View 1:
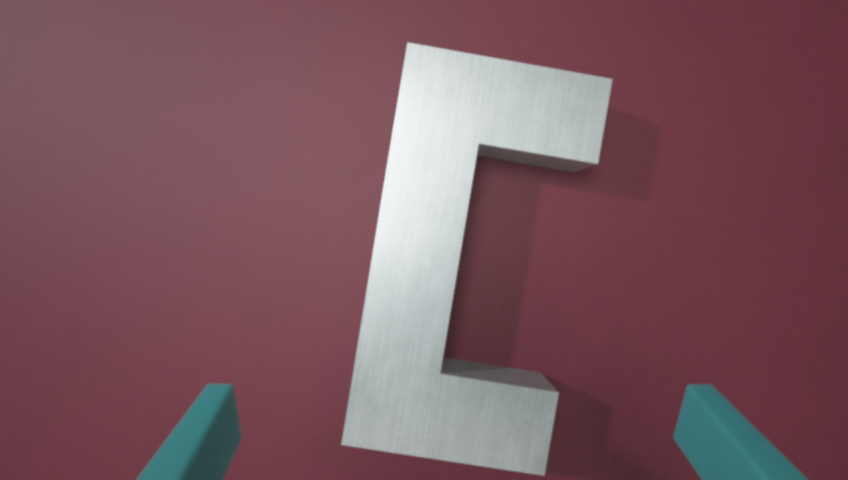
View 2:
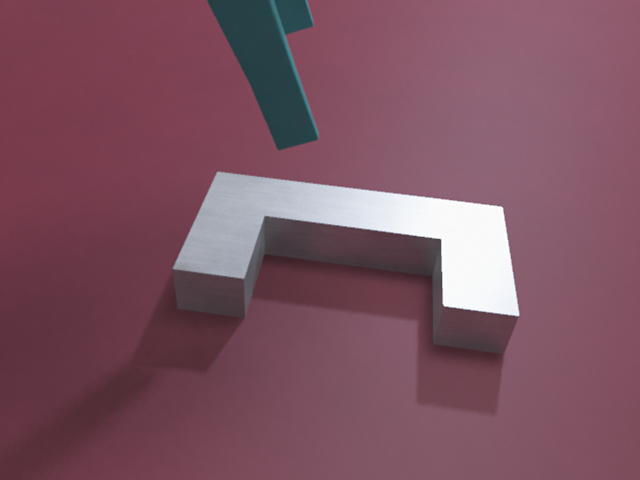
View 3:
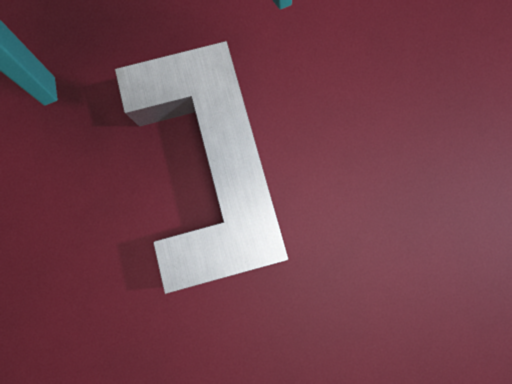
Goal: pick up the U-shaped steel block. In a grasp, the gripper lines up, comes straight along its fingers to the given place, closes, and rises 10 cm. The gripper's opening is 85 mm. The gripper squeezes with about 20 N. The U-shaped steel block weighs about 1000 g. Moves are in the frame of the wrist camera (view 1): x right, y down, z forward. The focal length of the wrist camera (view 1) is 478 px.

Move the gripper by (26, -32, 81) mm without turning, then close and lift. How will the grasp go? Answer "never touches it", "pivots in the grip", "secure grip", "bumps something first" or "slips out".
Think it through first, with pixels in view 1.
Open fingertips: (397, 240) and (631, 243)
Their height above the table: 7 mm
Way in: a finger hits the U-shaped steel block at (393, 279).
Answer: bumps something first

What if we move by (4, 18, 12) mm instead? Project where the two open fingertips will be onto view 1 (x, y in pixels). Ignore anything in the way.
(277, 475) and (667, 474)

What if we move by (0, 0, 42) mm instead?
(297, 358) and (600, 359)

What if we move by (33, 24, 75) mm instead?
(416, 403) and (658, 404)

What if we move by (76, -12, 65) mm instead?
(548, 304) and (804, 306)

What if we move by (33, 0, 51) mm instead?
(415, 350) and (698, 351)

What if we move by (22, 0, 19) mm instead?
(364, 382) and (728, 383)
